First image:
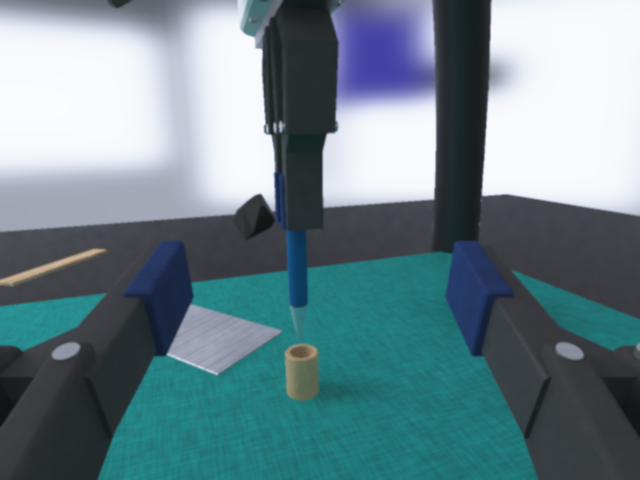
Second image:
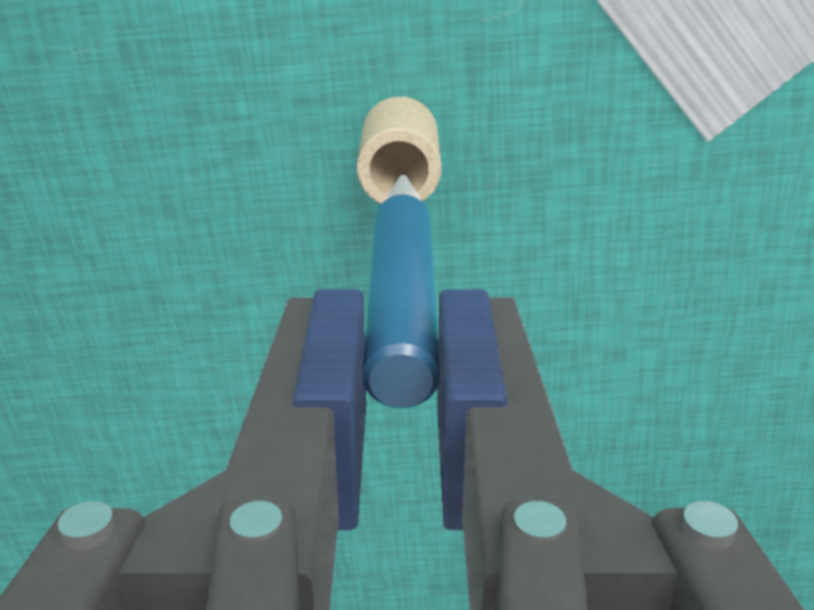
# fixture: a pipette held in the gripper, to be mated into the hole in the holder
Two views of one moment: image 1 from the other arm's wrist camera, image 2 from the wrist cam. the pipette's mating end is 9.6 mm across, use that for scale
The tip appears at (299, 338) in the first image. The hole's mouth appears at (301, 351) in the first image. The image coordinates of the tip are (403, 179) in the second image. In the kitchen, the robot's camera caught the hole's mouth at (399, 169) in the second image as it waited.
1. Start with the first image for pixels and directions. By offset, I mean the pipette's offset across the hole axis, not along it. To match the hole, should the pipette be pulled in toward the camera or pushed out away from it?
Pulled in
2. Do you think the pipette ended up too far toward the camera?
No
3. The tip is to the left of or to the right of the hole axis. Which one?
left
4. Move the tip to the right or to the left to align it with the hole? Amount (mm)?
0.8 mm right
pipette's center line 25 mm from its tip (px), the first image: (298, 296)
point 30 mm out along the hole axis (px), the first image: (300, 302)
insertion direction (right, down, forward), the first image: [0.01, 0.96, 0.27]
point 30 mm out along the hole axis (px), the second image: (397, 224)
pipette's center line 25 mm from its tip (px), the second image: (402, 227)
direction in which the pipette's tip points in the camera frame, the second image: [0.00, -0.49, 0.87]
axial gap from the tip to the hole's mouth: 7.8 mm
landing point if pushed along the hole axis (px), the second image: (403, 166)
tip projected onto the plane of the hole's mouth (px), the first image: (300, 351)
